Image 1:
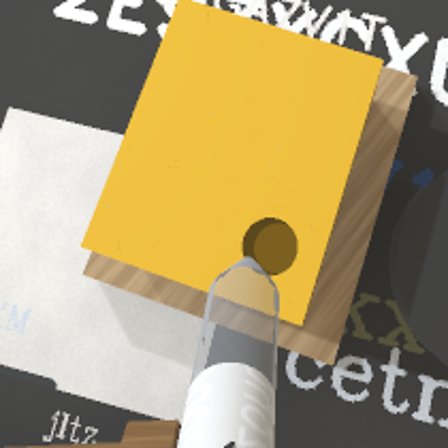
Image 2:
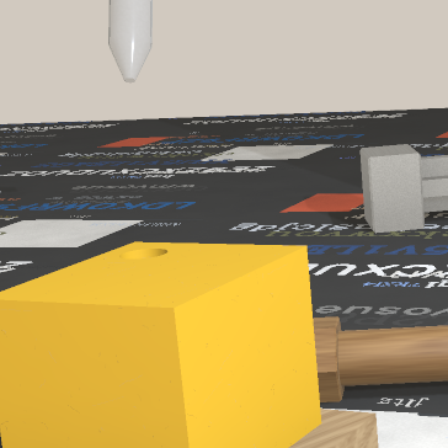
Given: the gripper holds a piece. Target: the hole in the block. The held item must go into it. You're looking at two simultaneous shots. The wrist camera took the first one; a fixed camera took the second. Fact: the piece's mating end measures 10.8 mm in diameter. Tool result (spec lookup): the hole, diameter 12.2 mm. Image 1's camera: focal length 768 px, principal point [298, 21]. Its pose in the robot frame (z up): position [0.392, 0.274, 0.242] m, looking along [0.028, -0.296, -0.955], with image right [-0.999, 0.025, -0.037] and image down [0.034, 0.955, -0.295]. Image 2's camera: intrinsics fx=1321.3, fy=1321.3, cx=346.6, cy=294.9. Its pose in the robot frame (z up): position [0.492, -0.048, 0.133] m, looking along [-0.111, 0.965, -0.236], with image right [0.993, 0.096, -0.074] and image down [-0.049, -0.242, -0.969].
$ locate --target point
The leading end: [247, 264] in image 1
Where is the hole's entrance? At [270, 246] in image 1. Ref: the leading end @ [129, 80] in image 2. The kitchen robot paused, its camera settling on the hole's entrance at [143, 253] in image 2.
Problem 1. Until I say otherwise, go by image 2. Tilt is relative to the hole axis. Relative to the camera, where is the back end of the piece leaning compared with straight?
Away from the camera
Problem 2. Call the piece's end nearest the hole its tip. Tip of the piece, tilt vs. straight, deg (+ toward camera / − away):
30°
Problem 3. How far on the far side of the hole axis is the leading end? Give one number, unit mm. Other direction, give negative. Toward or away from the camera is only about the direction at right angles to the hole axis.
+3.2
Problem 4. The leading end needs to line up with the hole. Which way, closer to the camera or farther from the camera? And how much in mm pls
closer, 3.2 mm
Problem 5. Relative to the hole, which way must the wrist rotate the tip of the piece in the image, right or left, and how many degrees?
Right, 7 degrees
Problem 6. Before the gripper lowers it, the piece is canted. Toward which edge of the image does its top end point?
Right
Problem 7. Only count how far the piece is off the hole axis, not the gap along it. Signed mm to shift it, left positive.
1.4 mm
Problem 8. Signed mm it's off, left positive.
-1.4 mm
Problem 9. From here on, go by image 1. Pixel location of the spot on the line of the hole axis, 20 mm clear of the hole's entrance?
[262, 244]
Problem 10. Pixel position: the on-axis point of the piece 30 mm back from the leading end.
[232, 393]
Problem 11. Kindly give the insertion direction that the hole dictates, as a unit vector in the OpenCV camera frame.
[0.04, 0.30, 0.95]
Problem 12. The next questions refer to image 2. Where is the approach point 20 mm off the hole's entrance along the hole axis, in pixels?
[134, 175]
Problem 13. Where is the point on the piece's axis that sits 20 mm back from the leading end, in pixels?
[130, 7]
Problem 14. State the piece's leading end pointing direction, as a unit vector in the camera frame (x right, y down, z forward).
[0.03, 0.96, -0.29]
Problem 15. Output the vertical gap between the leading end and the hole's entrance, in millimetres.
43.0 mm
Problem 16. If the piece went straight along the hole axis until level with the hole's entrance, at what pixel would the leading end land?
[148, 250]
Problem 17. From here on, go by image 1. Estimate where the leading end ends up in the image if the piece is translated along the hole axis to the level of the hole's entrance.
[267, 263]
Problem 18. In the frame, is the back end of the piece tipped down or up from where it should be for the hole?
down
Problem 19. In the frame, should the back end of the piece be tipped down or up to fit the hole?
up
